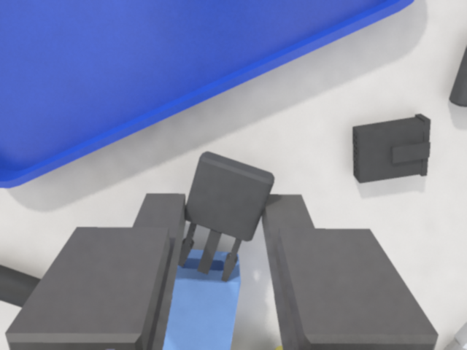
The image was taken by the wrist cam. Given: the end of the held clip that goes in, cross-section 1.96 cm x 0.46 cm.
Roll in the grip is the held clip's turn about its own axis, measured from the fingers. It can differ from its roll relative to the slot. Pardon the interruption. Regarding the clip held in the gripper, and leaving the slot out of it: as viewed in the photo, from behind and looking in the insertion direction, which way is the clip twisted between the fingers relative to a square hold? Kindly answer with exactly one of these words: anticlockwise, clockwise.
clockwise

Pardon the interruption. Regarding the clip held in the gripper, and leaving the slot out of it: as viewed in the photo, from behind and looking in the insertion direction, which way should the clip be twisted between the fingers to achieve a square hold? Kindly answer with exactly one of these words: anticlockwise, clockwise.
anticlockwise

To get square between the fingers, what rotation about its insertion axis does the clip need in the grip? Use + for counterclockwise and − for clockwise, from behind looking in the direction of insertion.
10.1°

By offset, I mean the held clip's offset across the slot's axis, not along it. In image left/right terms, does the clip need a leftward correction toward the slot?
Yes

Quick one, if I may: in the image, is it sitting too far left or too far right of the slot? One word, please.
right

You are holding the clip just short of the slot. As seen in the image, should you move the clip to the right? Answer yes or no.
No

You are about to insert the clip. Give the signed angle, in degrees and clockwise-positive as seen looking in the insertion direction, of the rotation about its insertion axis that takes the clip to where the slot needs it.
-11.2°

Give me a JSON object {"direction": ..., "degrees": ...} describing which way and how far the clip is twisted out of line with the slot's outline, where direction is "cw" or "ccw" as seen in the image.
{"direction": "cw", "degrees": 11.2}

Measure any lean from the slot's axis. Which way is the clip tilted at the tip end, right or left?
Left

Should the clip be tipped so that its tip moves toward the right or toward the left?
Its tip should move toward the right.

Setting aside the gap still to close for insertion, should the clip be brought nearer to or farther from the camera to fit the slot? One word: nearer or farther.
farther

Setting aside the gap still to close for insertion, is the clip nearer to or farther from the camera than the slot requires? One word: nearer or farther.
nearer
